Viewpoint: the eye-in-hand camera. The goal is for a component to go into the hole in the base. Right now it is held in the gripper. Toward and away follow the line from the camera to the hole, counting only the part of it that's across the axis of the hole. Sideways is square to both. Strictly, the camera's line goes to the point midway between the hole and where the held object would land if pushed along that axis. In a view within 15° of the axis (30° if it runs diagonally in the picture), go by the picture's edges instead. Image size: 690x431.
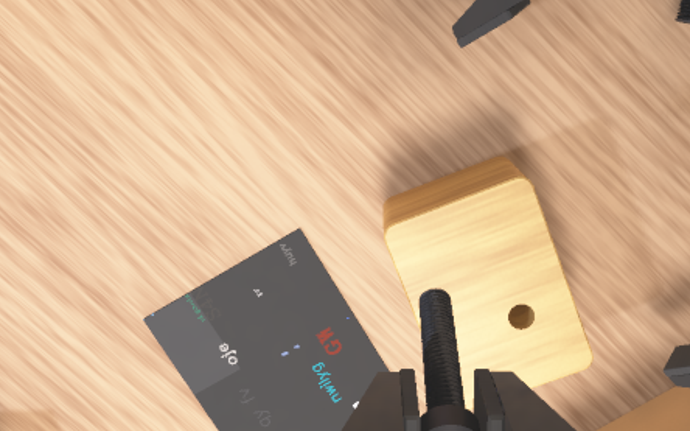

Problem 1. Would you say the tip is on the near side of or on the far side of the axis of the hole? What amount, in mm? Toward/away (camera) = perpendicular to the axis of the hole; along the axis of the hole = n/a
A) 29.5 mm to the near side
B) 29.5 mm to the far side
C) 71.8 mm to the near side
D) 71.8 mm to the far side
A

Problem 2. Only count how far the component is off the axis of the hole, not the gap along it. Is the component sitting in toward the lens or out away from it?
in

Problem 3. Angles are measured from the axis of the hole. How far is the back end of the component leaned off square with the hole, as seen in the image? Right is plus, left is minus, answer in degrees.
-7°

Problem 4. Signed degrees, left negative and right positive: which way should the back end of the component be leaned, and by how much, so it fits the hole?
+7°

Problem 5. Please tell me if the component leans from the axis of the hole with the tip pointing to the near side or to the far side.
near side

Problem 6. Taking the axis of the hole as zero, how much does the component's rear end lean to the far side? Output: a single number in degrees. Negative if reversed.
18

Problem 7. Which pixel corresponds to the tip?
(434, 300)

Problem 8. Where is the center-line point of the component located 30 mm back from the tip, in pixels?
(447, 423)

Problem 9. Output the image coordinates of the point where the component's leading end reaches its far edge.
(440, 312)

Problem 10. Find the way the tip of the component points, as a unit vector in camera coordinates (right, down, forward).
[0.02, -0.53, 0.85]

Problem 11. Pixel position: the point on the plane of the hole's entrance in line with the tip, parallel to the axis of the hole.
(419, 231)

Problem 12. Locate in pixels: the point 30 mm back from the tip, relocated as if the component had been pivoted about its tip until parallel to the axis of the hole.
(449, 366)
